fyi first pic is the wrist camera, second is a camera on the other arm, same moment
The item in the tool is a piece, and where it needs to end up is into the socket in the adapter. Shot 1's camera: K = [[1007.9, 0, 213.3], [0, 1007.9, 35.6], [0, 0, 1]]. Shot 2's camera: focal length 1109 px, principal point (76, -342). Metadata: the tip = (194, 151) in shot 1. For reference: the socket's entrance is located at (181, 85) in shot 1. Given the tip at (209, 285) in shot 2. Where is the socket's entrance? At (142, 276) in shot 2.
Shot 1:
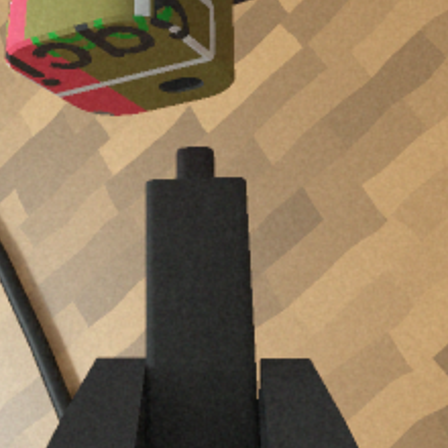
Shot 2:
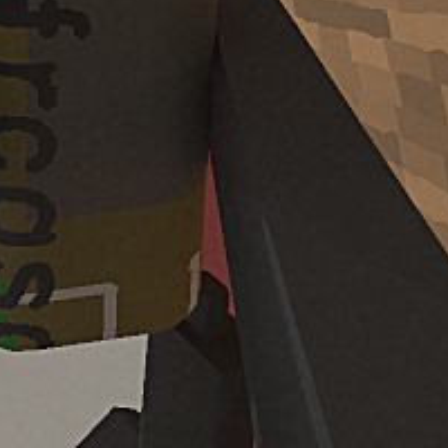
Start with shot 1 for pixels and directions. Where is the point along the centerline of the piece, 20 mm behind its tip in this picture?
(199, 317)

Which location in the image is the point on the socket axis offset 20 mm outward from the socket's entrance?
(180, 256)

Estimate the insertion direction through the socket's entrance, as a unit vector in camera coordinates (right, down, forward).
[-0.01, -0.89, 0.45]

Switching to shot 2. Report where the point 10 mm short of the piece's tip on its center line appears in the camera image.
(202, 366)

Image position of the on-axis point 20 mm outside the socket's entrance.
(136, 431)

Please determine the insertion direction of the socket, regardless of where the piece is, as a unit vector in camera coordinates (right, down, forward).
[0.01, -0.96, -0.30]

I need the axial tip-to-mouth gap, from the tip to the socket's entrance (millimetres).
5.1

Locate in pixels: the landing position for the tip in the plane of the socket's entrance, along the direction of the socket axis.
(212, 245)

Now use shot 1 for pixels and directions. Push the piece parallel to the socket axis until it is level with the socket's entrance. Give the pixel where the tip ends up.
(194, 111)

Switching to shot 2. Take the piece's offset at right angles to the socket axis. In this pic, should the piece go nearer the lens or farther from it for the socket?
Nearer

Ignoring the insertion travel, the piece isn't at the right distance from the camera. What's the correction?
Bring it closer to the camera.

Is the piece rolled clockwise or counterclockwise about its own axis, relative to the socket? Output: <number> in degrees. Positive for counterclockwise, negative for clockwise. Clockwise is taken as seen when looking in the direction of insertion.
-29

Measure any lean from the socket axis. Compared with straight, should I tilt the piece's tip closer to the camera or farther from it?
Closer to the camera.

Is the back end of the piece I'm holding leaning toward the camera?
Yes.

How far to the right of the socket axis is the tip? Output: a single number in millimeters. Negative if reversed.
6.7

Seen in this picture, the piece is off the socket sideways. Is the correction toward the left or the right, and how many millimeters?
Toward the left, 6.7 mm
